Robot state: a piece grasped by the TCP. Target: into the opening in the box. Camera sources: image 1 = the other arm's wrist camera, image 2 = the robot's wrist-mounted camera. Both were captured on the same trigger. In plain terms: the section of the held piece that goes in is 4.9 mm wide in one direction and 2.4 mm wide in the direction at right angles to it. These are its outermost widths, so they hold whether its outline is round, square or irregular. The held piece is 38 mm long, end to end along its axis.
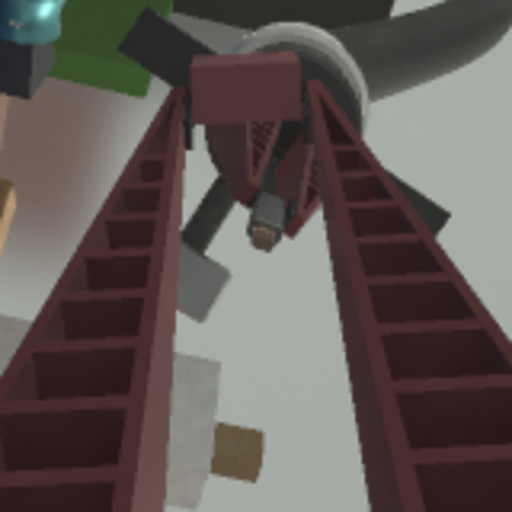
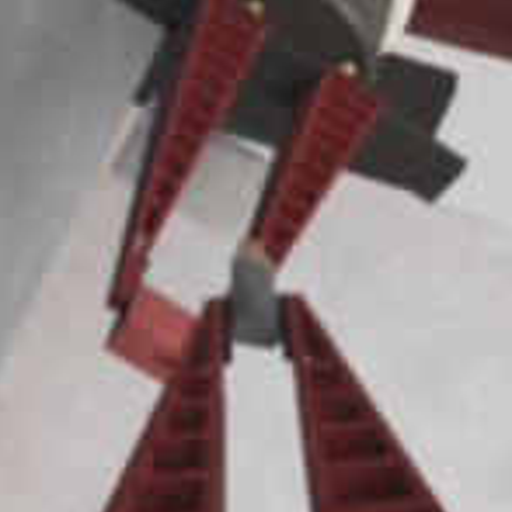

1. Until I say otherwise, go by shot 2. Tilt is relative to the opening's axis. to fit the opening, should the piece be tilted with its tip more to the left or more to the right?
right

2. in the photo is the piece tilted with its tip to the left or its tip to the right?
left

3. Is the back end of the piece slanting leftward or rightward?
It slants rightward.

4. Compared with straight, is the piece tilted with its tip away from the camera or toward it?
It's tilted with its tip away from the camera.

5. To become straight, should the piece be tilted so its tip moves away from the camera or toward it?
It should be tilted so its tip moves toward the camera.

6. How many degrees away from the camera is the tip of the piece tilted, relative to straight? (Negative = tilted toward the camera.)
2°

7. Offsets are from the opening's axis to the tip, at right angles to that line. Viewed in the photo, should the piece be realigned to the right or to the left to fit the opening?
Left

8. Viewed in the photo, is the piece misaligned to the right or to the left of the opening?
Right

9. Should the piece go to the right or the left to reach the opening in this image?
The left

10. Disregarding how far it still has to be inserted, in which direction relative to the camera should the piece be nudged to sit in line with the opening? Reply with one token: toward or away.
away

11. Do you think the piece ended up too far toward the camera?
Yes
